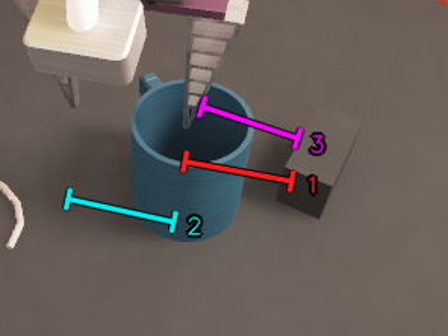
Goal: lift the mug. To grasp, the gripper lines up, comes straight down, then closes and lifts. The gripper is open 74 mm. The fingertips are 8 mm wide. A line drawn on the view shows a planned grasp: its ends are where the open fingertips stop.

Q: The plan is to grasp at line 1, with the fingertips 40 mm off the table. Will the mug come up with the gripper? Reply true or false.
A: true
